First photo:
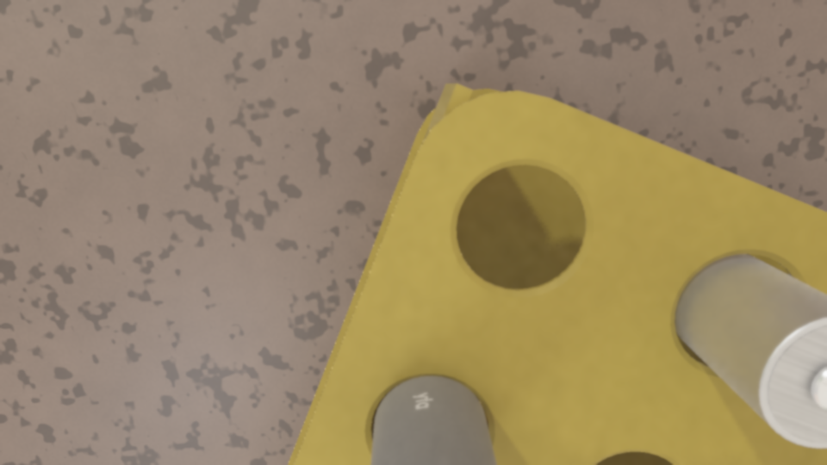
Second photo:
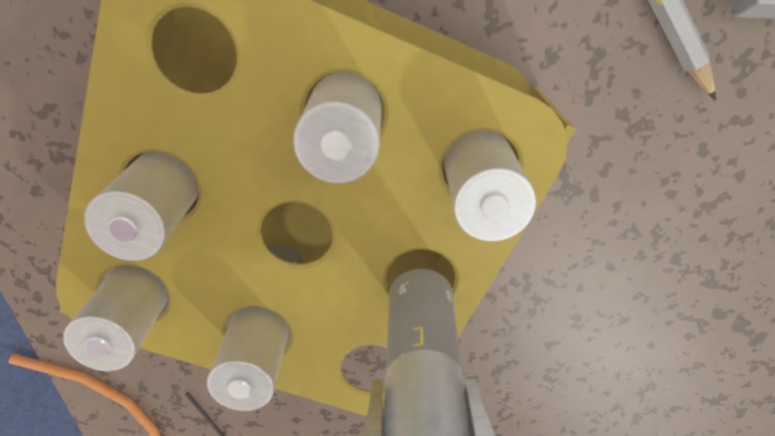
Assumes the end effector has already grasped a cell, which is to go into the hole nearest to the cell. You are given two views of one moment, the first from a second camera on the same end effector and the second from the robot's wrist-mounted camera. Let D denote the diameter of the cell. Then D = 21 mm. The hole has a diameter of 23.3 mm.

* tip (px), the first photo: (430, 425)
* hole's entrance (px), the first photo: (429, 432)
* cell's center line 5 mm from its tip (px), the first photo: (431, 441)
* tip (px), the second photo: (420, 294)
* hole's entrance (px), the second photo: (420, 280)
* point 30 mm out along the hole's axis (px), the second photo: (425, 339)
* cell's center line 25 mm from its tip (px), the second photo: (422, 345)
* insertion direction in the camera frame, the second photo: [0.01, -0.47, 0.88]
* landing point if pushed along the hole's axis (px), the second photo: (420, 288)
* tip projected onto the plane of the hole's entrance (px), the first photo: (429, 416)

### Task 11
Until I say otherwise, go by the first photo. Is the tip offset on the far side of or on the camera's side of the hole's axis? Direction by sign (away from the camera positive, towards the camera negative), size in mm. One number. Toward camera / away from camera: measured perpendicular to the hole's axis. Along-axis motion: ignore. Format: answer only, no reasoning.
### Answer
-3.6

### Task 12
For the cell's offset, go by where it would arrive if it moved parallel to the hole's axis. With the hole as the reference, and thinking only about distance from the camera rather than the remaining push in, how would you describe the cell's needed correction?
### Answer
Further from the camera

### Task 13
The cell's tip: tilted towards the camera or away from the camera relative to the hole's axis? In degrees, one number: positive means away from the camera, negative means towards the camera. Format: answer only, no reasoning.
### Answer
0
